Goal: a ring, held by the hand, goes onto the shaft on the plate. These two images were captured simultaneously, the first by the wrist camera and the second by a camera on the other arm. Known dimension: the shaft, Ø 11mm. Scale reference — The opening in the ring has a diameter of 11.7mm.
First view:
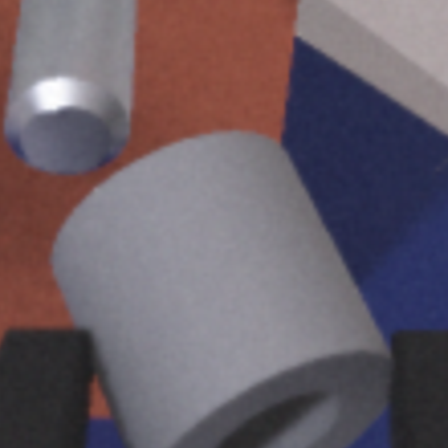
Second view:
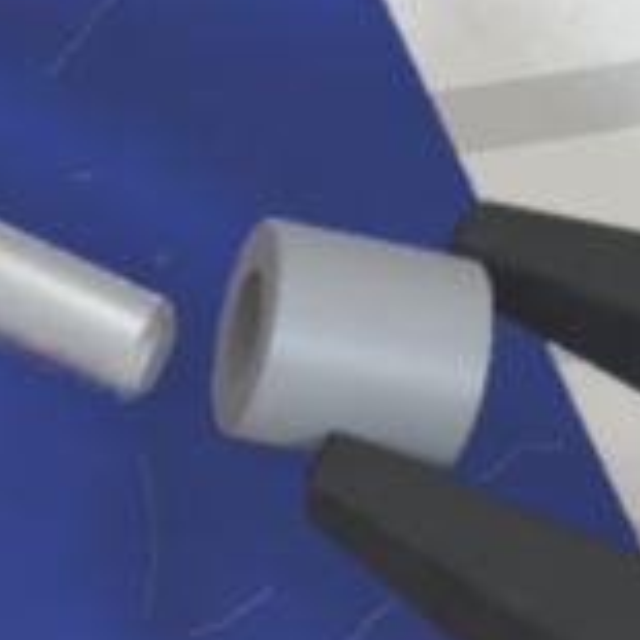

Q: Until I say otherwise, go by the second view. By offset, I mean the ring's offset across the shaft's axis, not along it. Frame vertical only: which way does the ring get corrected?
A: Toward the bottom
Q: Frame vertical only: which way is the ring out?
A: Toward the top
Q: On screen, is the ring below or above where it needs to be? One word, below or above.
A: above
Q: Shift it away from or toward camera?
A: Toward
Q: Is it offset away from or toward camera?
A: Away
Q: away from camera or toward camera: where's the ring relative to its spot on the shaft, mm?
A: away from camera, 7.6 mm
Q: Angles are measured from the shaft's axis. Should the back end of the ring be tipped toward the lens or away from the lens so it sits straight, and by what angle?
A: Toward the lens, 24°
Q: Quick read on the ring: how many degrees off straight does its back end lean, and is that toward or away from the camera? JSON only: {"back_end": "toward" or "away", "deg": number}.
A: {"back_end": "away", "deg": 24}
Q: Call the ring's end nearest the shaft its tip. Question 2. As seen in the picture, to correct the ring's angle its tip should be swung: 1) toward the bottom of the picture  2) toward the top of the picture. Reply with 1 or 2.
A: 2
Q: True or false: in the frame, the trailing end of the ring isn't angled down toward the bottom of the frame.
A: True
